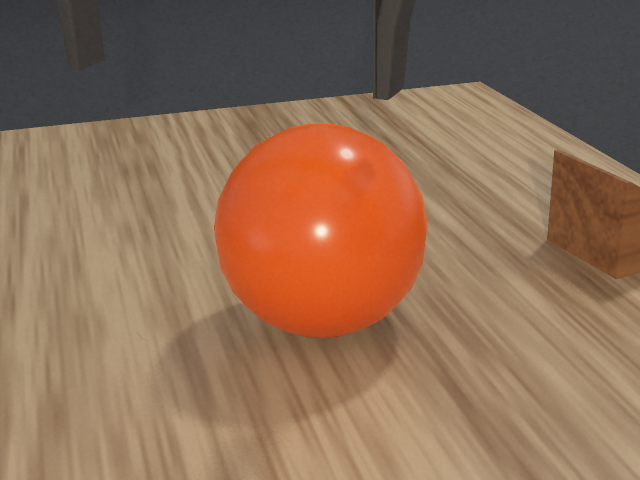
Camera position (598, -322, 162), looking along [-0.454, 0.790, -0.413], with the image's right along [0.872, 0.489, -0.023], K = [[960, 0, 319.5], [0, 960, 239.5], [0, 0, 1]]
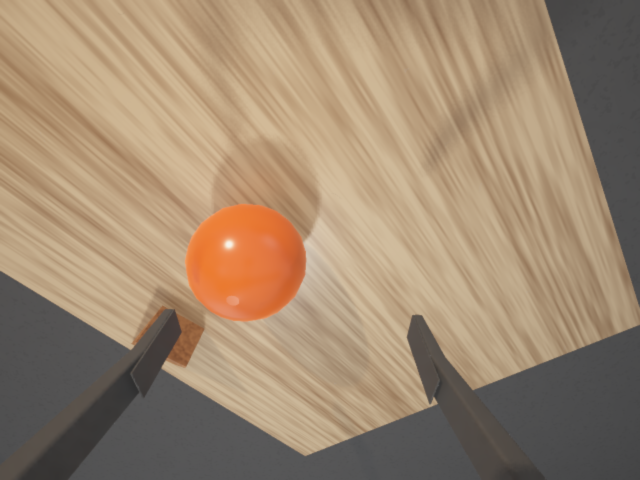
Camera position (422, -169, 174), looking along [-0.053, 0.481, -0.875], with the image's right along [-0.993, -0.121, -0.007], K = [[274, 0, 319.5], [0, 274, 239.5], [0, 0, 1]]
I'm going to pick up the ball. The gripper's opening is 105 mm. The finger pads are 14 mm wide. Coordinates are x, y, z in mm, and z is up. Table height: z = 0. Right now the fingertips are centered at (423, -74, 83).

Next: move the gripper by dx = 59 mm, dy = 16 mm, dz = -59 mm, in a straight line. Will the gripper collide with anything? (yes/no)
yes

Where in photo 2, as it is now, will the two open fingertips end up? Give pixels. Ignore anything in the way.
(131, 264) and (290, 267)

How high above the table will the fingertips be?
24 mm

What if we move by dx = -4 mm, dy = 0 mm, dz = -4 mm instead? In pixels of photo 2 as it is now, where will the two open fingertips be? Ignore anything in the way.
(191, 315) and (415, 320)

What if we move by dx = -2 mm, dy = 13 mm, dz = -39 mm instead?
(214, 288) and (388, 293)
